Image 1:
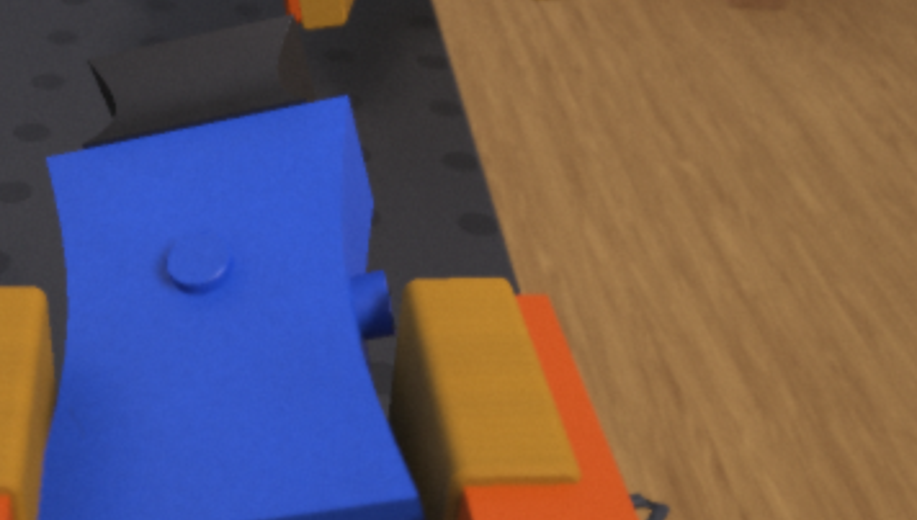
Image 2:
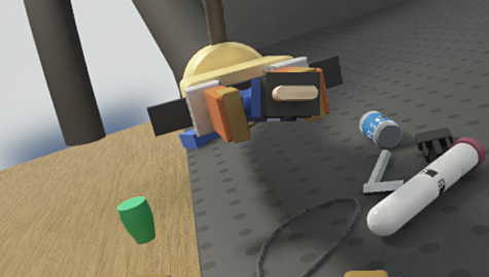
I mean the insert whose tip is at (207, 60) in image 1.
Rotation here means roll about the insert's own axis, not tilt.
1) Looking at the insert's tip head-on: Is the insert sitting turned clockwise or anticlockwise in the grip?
clockwise

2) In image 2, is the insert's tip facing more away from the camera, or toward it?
toward
